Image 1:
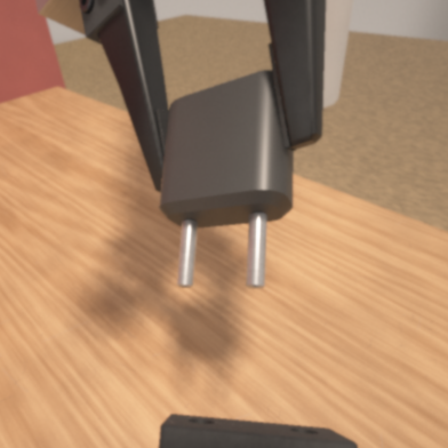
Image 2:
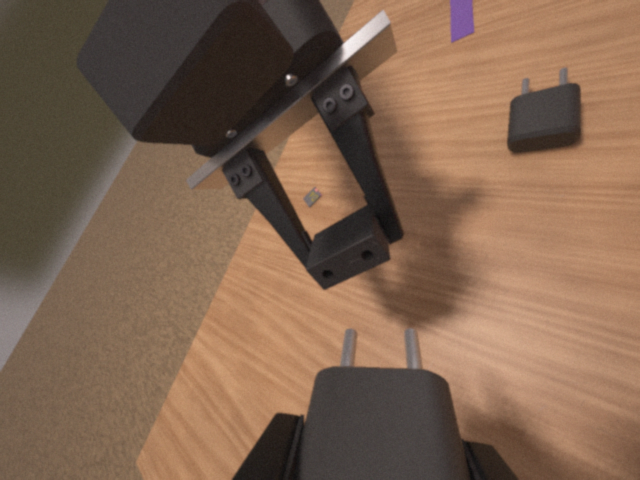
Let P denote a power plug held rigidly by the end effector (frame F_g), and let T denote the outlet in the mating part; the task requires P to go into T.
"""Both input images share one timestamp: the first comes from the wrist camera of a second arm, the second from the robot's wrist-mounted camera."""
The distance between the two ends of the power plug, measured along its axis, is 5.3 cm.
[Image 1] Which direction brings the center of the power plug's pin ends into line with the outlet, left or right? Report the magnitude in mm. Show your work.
Tip at (218, 287), outlet at (251, 426)
Gap along the axis ≈ 28.8 mm
Pushed straight in, it lands at (212, 414)
Its miss has a component of 39.3 px left
Scale that way ≈ 4.95 px/mm
Offset = 39.3 / 4.95 = 7.9 mm
So: right, 7.9 mm
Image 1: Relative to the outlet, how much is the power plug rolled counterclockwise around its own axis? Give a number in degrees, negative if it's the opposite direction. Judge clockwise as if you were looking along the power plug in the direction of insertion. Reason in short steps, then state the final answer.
Across its tip, its midline runs from (178, 287) to (264, 288)
Matched to the outlet, that would run from (171, 284) to (265, 291)
So it's rolled about 24° clockwise
So: -24
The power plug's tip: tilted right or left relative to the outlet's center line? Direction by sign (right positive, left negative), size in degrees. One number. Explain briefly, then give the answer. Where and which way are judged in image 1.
Tip at (218, 287)
50 mm back along its center line: (228, 109)
If it were straight, that would be at (224, 122)
The difference has a component of 4.1 px right
At about 3.51 px/mm, that's 4.1 / 3.51 = 1.2 mm
Its tail end leans asin(1.2 / 50) = 1° that way, so its tip points left
So: -1
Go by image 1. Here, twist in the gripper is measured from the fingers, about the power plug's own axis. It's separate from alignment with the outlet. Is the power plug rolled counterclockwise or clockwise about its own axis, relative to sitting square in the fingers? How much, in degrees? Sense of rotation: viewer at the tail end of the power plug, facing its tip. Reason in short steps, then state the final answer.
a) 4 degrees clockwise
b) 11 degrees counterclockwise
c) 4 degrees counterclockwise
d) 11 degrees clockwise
Across its tip, its midline runs from (178, 287) to (264, 288)
Square in the fingers, that would run from (182, 288) to (260, 286)
So it's rolled about 11° counterclockwise
So: b
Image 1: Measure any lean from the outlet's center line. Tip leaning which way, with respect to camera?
Away from the camera.
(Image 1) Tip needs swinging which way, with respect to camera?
Toward the camera.
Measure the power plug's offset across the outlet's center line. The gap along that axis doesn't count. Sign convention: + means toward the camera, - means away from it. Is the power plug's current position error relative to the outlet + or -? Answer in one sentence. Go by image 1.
The error is -.
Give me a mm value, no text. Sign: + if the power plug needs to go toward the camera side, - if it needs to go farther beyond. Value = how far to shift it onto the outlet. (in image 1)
10.0
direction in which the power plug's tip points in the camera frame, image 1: [-0.08, 0.98, -0.20]
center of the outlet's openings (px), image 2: (346, 265)
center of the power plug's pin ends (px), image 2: (380, 332)
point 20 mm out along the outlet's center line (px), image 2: (344, 300)
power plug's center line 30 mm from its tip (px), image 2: (379, 428)
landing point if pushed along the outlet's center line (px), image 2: (375, 275)
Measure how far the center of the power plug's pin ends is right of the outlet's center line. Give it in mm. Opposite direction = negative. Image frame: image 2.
+11.7
